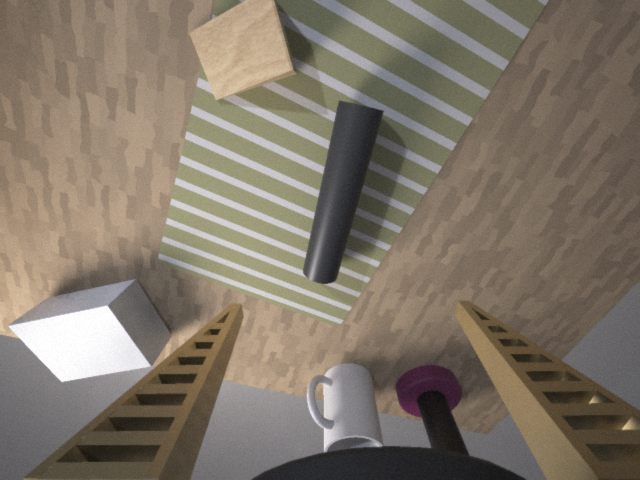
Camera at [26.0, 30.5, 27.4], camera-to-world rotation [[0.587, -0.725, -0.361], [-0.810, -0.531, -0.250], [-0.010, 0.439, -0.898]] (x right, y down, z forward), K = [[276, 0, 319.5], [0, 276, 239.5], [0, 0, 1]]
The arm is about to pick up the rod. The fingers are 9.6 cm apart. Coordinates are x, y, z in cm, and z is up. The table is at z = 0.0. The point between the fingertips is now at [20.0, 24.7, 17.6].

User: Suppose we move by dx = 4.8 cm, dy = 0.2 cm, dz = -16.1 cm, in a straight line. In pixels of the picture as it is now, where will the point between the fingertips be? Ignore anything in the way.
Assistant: [365, 156]

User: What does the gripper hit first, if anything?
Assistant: Nothing
